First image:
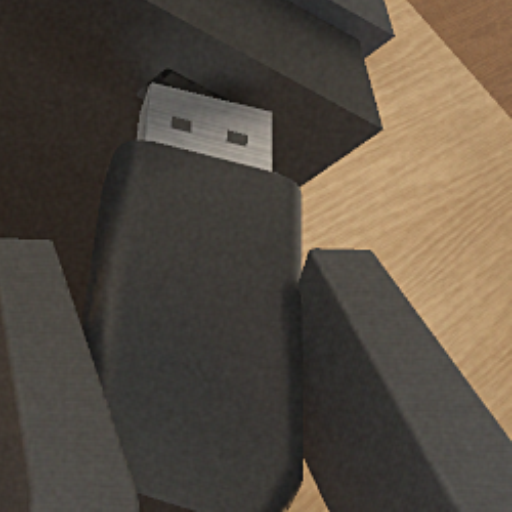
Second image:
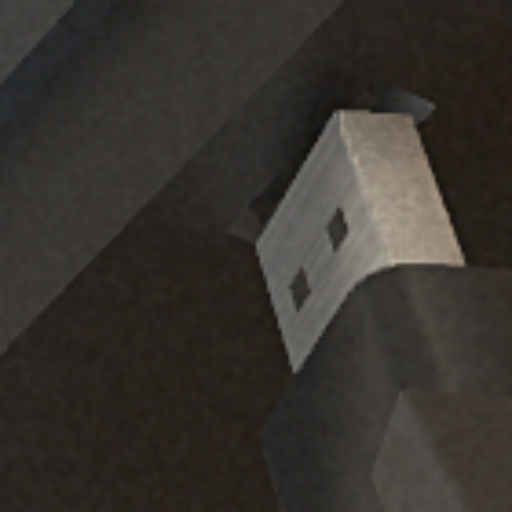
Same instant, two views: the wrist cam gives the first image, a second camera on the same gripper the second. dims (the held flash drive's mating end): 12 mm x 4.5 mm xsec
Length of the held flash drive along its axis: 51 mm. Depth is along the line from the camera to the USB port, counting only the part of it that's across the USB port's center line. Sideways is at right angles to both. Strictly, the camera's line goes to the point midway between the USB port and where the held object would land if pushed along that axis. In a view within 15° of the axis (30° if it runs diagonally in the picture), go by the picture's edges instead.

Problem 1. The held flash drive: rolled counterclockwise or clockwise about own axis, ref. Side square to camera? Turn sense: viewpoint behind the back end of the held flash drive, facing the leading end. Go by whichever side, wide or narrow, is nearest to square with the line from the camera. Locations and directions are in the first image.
Clockwise

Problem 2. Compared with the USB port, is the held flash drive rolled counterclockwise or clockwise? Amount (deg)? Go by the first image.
Counterclockwise, 26°

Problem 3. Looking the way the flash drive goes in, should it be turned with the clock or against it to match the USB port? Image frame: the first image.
With it

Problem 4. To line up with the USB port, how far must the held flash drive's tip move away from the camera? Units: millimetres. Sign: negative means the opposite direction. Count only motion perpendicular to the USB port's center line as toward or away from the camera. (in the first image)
0

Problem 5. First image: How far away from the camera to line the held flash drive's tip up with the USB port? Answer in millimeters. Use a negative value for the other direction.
0

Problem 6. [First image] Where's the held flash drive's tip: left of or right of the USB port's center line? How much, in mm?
Right, 1 mm

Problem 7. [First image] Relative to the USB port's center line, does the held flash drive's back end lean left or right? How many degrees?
Left, 8°

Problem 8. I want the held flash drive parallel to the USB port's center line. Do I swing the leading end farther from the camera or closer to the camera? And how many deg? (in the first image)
Closer, 8°

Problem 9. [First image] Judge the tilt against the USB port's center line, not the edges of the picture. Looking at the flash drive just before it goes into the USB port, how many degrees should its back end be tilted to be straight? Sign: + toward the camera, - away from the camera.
-8°
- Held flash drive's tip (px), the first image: [205, 112]
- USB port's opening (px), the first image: [199, 106]
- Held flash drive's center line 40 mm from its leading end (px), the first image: [181, 418]
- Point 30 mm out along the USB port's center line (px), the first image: [235, 351]
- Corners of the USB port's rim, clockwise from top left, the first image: [134, 94], [167, 67], [264, 119], [229, 145]
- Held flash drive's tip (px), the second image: [330, 180]
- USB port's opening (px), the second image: [329, 169]
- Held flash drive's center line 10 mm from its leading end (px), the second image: [379, 326]
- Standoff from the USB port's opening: 1 mm
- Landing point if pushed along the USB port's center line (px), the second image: [321, 164]
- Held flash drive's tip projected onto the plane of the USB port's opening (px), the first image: [203, 103]

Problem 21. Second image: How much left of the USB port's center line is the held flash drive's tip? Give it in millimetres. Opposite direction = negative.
0

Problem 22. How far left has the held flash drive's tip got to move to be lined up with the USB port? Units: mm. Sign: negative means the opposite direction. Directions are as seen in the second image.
0
